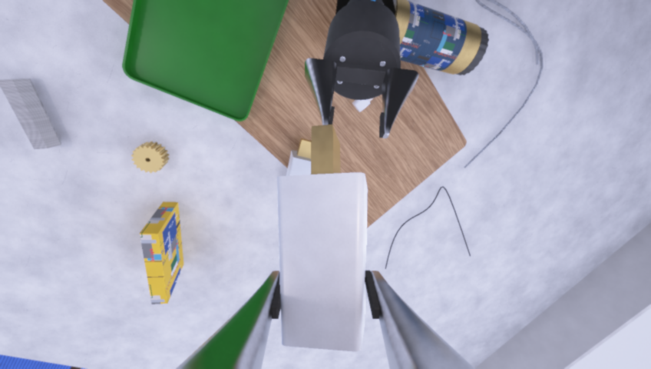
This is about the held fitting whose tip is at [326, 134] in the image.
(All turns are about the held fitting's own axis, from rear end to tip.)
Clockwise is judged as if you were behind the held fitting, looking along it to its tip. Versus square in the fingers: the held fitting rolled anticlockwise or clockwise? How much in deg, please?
anticlockwise, 11°
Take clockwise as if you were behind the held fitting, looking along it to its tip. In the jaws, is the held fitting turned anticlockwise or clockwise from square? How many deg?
anticlockwise, 11°
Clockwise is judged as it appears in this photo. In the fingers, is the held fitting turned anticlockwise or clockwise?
anticlockwise
